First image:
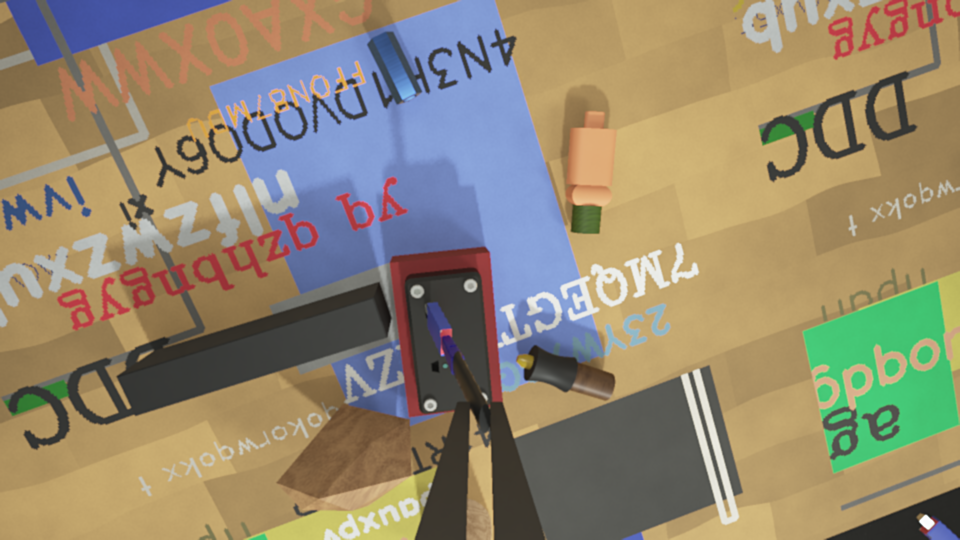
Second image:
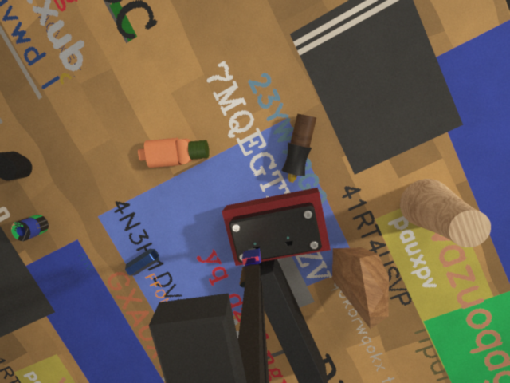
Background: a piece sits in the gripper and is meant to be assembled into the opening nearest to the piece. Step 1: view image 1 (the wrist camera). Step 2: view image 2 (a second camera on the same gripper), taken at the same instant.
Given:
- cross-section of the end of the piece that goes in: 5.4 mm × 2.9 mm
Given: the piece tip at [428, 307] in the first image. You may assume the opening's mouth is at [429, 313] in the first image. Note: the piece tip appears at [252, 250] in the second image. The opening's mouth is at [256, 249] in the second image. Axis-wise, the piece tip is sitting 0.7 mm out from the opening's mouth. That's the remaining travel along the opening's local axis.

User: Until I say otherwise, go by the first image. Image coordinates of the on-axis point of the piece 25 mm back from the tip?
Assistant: [440, 330]
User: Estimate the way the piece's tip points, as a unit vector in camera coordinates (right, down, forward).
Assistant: [-0.28, -0.32, 0.90]
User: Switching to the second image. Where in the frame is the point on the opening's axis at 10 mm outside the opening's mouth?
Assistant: [254, 254]
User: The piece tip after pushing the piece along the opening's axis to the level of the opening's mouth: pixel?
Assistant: [252, 250]
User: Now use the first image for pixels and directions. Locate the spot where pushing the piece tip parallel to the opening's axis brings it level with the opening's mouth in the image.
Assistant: [428, 306]
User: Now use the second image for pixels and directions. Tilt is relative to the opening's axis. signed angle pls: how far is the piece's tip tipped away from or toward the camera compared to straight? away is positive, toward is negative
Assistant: +13°
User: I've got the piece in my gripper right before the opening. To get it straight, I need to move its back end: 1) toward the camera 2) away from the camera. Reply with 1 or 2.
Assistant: 2
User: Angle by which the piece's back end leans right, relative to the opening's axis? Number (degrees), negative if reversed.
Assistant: 3
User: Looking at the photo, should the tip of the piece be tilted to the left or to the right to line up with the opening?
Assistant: To the right.
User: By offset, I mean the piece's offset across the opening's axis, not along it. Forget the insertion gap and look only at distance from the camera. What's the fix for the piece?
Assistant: Move it toward the camera.
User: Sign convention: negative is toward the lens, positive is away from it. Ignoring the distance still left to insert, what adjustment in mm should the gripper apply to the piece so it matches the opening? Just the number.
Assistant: -1.6
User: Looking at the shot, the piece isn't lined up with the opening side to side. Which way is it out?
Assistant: Left
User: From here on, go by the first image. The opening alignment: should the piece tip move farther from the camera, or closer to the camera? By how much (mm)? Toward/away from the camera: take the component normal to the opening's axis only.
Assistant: 3.3 mm farther
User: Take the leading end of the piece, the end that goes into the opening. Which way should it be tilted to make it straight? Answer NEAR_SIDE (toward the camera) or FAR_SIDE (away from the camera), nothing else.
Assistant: FAR_SIDE
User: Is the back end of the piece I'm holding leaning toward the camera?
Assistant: No.
